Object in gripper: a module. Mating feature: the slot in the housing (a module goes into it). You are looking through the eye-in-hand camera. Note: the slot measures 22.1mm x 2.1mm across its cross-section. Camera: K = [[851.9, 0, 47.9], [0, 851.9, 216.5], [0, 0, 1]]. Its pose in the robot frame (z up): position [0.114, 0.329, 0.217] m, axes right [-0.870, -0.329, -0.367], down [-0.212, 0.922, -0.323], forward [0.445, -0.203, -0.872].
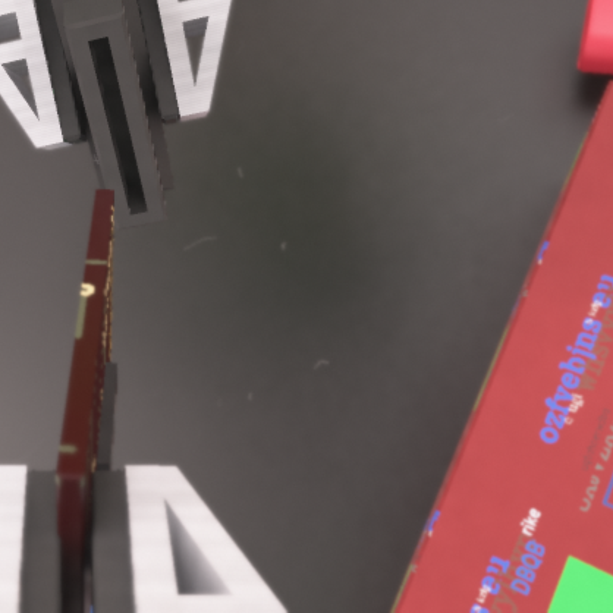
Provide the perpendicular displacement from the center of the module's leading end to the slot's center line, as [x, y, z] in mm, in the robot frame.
[-2.4, -4.4, 3.6]
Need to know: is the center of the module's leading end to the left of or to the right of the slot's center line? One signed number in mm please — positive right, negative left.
-2.9
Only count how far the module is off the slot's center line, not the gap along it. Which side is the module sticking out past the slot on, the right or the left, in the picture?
left
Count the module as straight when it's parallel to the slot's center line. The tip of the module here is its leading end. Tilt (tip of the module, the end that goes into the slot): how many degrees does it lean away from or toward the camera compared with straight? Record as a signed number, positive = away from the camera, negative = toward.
3°
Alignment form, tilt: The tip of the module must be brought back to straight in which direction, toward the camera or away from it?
The tip must be brought back 3° toward the camera.
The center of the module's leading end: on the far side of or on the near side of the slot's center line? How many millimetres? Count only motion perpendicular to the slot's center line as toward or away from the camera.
5.5 mm to the far side
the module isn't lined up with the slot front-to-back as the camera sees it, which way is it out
back, away from the camera
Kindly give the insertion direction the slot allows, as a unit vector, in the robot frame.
[0.47, -0.70, -0.54]
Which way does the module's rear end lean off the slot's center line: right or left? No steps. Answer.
Left
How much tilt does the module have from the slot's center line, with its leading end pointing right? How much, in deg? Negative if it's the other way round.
6
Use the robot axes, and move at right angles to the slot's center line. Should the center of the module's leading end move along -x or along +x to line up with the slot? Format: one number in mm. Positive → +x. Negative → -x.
-2.4
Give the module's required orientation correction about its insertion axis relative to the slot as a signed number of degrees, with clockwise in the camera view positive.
-13°
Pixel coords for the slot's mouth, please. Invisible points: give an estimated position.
(119, 131)
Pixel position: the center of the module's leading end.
(103, 287)
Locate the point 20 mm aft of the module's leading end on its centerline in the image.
(86, 450)
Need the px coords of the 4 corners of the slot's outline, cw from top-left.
(87, 41), (107, 36), (148, 211), (130, 215)
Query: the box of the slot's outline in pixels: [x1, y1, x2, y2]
[87, 36, 148, 215]
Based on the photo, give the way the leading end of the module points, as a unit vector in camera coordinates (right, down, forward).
[0.12, -0.53, 0.84]
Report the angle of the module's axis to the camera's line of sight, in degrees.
37
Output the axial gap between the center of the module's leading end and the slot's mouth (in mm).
19.6
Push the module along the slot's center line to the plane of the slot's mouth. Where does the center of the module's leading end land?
(97, 177)
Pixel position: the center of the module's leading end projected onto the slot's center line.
(131, 237)
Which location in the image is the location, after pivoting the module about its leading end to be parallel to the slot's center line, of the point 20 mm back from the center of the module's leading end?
(113, 458)
